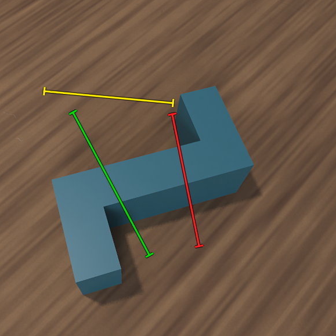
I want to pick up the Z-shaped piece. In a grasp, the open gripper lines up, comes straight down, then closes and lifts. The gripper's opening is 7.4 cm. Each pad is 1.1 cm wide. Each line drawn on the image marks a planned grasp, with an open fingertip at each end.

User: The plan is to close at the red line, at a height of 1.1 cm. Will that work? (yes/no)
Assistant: yes
